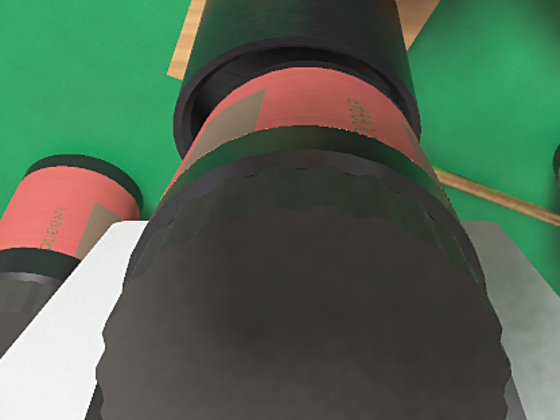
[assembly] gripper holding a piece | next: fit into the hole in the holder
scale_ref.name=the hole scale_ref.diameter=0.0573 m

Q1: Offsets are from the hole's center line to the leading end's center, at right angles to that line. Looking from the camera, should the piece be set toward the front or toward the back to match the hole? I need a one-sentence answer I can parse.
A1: It should be set toward the back.
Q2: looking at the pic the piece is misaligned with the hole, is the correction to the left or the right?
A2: to the left
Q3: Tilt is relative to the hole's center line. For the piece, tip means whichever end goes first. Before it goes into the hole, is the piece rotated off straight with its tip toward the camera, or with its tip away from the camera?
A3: It's rotated with its tip away from the camera.
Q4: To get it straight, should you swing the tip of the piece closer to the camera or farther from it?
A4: closer
